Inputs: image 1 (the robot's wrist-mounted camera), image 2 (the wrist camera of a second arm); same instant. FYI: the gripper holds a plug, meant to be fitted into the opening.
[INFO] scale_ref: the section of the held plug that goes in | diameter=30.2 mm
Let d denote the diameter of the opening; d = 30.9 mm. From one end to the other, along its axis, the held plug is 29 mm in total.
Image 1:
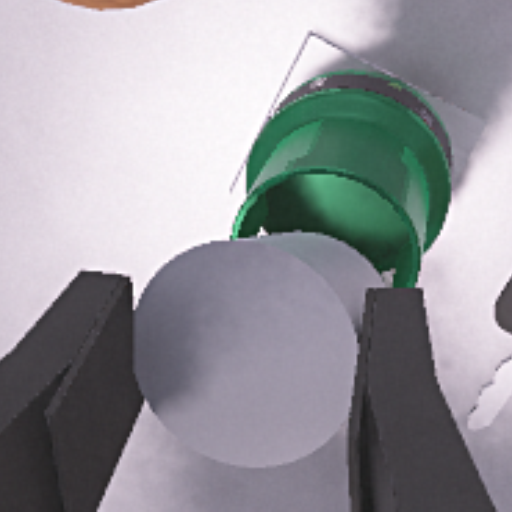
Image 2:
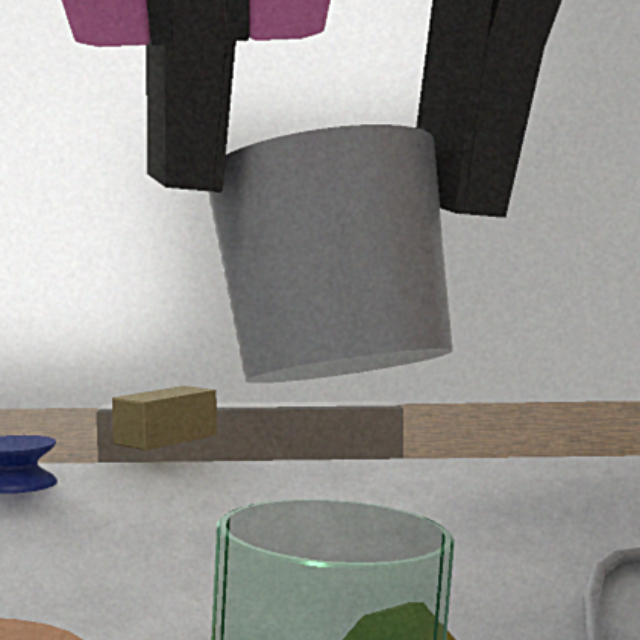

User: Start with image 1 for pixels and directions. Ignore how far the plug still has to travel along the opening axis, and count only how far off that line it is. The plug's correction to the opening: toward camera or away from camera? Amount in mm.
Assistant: Toward camera, 1.2 mm.

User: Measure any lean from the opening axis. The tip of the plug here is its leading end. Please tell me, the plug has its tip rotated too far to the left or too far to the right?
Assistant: Too far to the right.

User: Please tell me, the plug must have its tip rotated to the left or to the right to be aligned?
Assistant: To the left.

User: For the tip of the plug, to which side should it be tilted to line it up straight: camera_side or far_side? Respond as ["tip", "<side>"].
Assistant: ["tip", "camera_side"]

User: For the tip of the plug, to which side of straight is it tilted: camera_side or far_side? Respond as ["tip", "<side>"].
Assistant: ["tip", "far_side"]
